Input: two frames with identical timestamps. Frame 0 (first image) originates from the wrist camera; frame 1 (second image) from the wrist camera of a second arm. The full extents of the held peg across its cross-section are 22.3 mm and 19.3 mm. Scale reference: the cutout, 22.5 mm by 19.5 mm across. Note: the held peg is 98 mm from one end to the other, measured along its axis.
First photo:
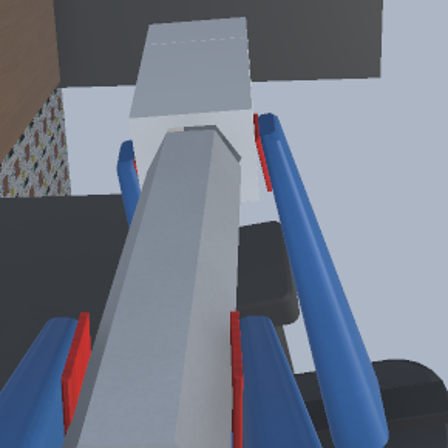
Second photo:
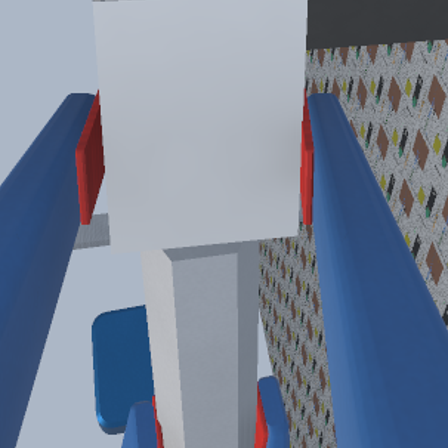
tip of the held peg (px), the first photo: (194, 168)
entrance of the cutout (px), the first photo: (195, 161)
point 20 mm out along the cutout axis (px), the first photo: (193, 208)
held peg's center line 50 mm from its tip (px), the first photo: (173, 284)
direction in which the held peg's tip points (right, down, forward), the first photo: [0.03, -0.35, 0.93]
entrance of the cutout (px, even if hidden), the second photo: (199, 186)
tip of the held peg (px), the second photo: (199, 210)
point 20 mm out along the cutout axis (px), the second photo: (201, 274)
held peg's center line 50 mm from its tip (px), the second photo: (205, 369)
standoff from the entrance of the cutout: 7.1 mm
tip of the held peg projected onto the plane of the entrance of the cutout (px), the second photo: (198, 178)
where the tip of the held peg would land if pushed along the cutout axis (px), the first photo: (195, 153)

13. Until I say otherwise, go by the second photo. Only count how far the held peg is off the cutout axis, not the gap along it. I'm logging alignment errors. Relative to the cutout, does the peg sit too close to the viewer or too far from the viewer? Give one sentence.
It sits too far from the viewer.

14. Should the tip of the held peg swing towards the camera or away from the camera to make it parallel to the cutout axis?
away

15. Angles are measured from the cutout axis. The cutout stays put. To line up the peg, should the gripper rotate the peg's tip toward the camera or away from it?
Rotate the tip 8.4° away from the camera.

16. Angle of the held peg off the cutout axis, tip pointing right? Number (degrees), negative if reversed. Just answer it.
-0.9

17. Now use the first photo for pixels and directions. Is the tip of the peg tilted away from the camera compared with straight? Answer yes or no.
yes

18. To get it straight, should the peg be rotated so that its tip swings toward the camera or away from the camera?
Toward the camera
